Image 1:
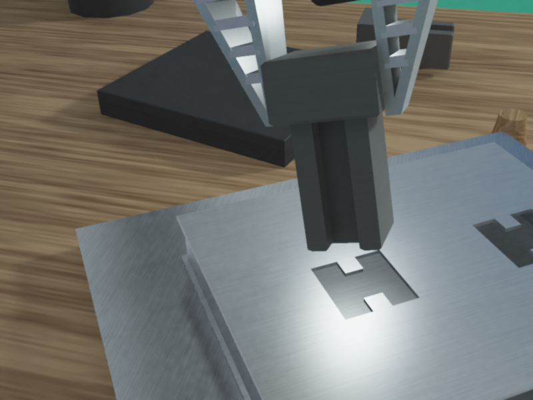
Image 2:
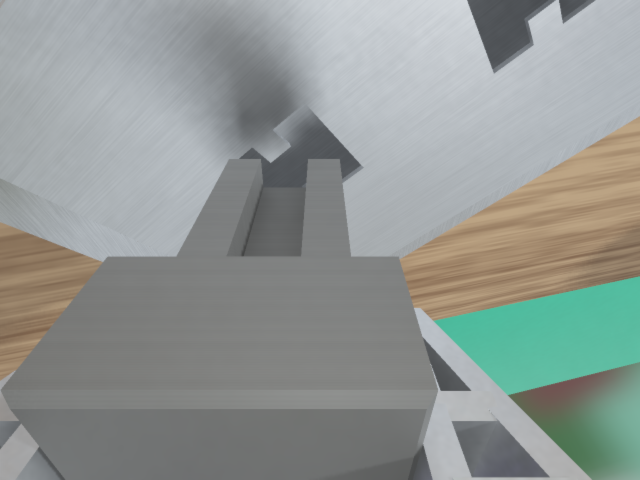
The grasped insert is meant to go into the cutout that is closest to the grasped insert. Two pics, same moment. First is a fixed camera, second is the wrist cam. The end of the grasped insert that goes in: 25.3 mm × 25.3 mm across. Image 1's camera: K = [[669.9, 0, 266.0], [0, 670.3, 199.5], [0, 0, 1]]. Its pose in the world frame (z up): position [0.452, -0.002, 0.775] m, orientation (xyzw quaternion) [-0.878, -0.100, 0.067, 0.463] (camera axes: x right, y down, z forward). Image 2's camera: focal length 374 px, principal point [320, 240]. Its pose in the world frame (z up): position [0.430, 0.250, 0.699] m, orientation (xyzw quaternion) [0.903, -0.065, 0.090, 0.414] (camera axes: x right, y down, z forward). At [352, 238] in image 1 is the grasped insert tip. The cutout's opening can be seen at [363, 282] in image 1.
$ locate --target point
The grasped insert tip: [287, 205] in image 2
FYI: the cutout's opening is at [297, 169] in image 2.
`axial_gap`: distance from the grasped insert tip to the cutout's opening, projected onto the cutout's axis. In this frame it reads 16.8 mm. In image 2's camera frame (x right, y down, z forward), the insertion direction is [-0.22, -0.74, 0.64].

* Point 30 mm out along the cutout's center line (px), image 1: [368, 214]
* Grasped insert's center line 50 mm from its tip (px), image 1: [334, 96]
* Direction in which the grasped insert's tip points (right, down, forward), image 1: [0.15, 0.95, 0.27]
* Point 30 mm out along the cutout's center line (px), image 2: [319, 248]
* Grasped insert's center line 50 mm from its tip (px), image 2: [261, 376]
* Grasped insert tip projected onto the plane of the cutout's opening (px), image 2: [277, 164]
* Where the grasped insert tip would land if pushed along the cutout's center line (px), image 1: [350, 275]

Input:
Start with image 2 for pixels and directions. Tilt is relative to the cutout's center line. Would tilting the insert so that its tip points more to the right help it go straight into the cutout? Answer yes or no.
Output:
no

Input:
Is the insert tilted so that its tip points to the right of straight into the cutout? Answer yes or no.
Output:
yes

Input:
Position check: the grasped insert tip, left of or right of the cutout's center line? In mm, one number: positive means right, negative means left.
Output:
-5

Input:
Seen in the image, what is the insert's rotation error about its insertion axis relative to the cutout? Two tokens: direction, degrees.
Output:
clockwise 39

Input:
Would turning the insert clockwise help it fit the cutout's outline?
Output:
No.

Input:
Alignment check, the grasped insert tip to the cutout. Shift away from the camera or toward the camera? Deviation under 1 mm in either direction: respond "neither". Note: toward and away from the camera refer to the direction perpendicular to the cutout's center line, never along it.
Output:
Away

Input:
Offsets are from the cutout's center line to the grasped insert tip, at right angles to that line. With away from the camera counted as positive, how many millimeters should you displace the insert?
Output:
3 mm

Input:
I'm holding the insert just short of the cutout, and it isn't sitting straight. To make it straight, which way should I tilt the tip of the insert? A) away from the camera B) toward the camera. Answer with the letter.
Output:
B

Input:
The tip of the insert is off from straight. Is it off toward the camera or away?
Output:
away

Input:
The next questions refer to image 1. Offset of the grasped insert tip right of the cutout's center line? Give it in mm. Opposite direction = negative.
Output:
-5

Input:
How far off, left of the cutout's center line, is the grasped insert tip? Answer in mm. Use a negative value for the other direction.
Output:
5
